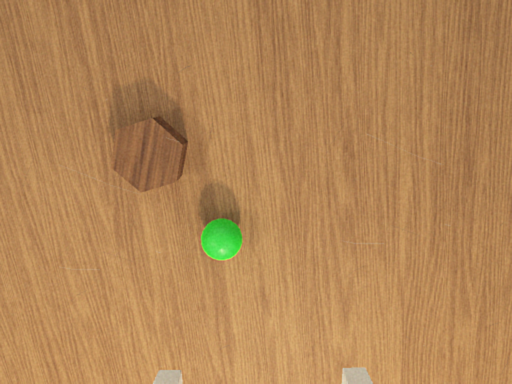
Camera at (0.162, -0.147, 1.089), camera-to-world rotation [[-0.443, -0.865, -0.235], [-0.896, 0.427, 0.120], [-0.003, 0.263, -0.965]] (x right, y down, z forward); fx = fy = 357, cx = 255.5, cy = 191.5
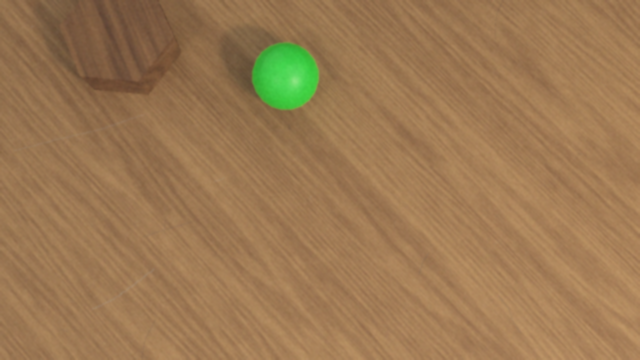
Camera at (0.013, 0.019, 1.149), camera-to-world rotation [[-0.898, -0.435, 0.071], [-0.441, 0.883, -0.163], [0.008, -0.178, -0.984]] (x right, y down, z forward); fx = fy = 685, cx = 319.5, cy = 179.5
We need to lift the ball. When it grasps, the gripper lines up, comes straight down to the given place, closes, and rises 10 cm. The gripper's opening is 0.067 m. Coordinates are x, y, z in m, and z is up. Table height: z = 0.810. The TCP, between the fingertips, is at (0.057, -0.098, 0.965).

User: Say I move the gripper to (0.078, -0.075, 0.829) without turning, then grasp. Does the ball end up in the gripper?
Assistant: Yes.

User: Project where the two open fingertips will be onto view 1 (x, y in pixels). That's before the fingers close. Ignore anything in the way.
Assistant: (178, 236) and (264, 235)

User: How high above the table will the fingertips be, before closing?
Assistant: 0.019 m

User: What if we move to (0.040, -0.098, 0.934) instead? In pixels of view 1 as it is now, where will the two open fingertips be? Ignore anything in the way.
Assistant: (210, 358) and (340, 357)

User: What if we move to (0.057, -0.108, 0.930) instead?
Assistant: (214, 320) and (345, 319)
